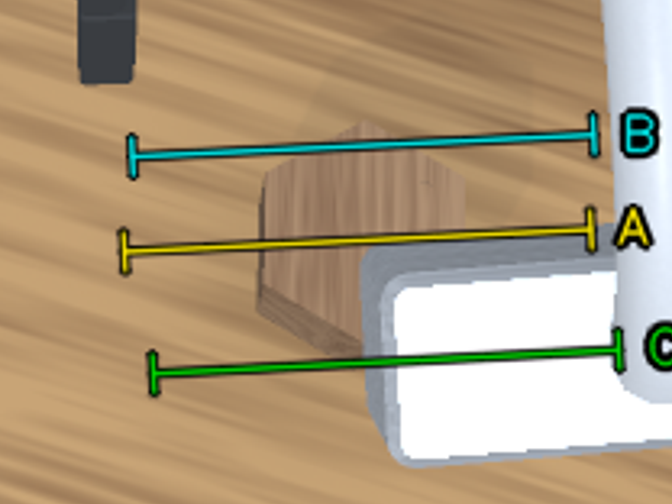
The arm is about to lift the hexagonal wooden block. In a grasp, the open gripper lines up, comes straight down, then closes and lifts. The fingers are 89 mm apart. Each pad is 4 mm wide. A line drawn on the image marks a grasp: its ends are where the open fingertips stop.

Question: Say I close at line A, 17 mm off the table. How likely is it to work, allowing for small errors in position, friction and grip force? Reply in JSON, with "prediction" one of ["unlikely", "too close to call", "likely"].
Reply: {"prediction": "likely"}
